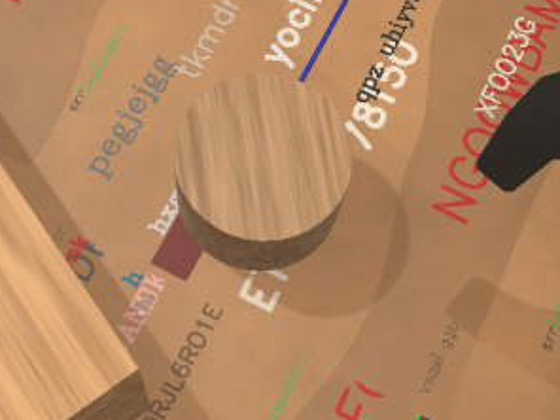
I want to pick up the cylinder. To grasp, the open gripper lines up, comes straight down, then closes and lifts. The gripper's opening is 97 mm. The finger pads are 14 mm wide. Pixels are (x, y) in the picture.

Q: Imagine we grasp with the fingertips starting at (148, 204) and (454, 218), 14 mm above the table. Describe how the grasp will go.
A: It's held firmly, and lifts cleanly.
